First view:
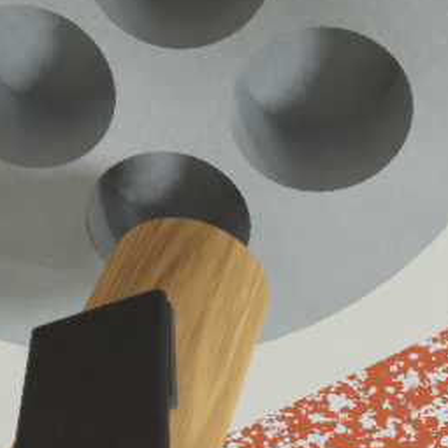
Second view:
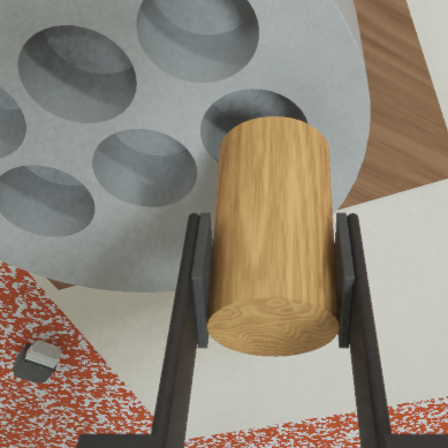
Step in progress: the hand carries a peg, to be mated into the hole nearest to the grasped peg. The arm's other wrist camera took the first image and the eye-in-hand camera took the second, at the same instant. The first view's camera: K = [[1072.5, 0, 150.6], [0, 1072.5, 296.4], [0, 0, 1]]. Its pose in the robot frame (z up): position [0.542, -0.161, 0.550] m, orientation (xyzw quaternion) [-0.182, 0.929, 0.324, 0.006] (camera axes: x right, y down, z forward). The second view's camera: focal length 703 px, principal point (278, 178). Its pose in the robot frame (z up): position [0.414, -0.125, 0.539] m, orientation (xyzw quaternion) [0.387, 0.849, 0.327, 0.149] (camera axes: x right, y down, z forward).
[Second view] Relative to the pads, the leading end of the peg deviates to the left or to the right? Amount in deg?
0°
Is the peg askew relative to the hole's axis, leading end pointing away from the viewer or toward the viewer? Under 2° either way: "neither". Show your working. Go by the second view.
If it were straight, the peg would be seen about 40° from end-on
It's seen about 50° from end-on
Its rear end leans 50 - 40 = 10° away from the viewer, so its leading end points toward the viewer
So: Toward
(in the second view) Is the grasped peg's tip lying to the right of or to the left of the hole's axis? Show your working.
Leading end at (274, 154), hole at (254, 134)
Gap along the axis ≈ 14.1 mm
Pushed straight in, it lands at (274, 124)
Its miss has a component of 19.6 px to the right
Scale that way ≈ 3.27 px/mm
Offset = 19.6 / 3.27 = 6.0 mm
So: Right
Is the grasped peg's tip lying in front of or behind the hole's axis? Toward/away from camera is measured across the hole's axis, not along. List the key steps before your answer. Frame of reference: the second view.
The second view: leading end at (274, 154), hole at (254, 134)
The first view: leading end at (188, 285), hole at (167, 224)
Let g be the gap along the axis, d the offset away from the second view's camera, and s the offset to the right in the second view
s ≈ 6.0 mm
In the second view it looks 5.5 mm out along the axis: 0.62 g + 0.78 d - 0.02 s = 5.5
In the first view it looks 6.4 mm across the axis (right is positive): -0.87 d + 0.49 s = 6.4
Solving: g = 14.1 mm, d = -4.0 mm
So: In front
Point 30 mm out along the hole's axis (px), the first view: (147, 316)
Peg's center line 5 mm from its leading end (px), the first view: (181, 301)
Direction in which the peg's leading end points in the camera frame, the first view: [0.28, -0.63, 0.73]
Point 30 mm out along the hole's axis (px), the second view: (252, 201)
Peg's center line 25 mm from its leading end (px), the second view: (273, 225)
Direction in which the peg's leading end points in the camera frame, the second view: [0.00, -0.79, 0.62]
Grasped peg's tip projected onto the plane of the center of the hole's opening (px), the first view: (195, 244)
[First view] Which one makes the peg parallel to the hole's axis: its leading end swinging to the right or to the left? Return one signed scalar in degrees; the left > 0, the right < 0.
9
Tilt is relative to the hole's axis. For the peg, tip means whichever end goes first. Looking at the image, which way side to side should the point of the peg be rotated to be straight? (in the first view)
Left
